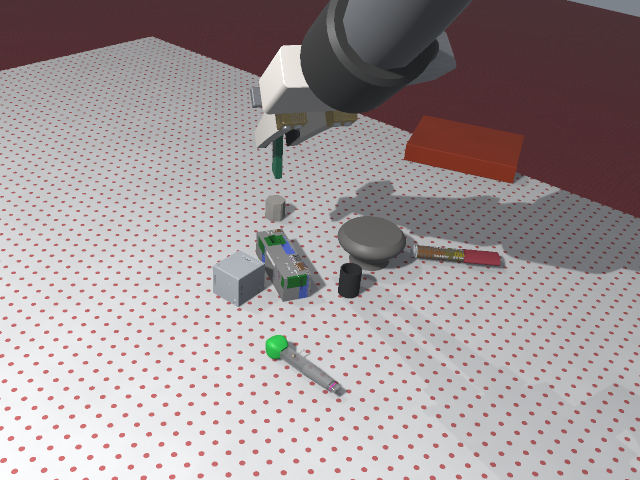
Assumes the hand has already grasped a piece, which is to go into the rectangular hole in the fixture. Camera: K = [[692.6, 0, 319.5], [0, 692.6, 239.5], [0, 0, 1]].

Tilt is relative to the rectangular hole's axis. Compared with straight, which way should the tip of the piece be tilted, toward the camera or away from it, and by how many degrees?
Toward the camera, 8°

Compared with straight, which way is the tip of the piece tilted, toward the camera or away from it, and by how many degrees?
Away from the camera, 8°

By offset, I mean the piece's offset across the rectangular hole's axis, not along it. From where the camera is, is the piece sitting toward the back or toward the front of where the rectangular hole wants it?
front
